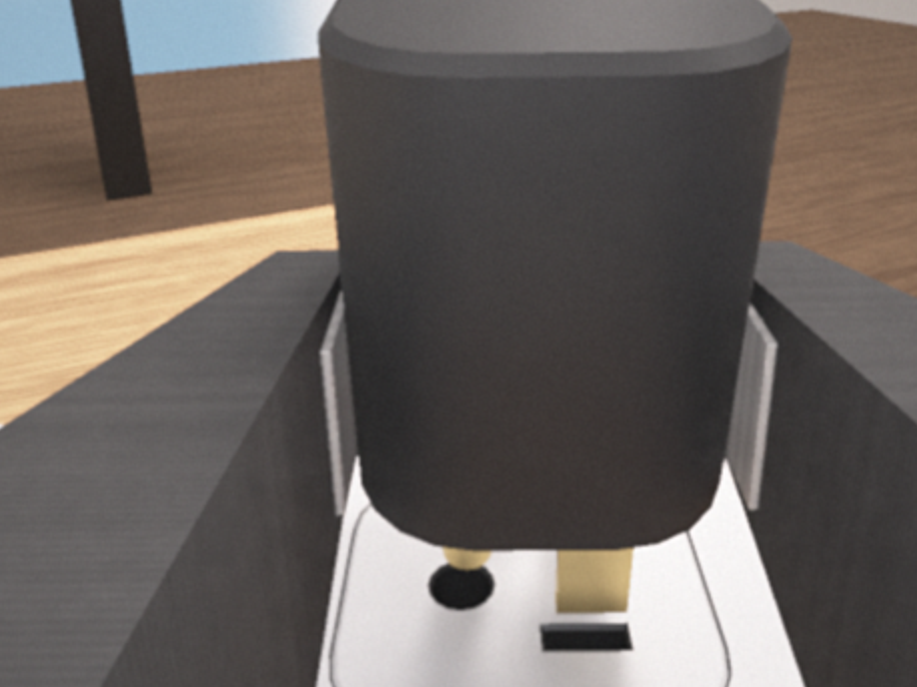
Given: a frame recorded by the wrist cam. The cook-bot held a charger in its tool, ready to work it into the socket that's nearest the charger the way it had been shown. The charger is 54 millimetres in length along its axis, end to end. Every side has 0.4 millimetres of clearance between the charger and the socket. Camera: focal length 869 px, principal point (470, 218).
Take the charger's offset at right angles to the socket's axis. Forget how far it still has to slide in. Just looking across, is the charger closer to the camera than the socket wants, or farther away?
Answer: farther away

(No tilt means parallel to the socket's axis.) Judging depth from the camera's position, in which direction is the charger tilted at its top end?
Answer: Toward the camera's position

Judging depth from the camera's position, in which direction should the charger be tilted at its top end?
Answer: Away from the camera's position
